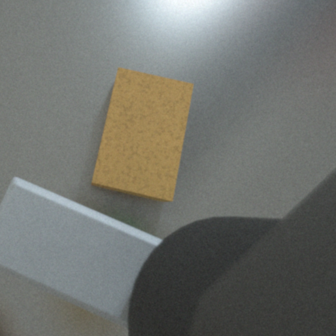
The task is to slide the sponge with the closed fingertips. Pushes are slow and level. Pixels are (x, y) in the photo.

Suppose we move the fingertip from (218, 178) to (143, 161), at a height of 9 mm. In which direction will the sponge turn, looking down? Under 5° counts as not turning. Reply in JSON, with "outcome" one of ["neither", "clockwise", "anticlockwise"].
{"outcome": "clockwise"}
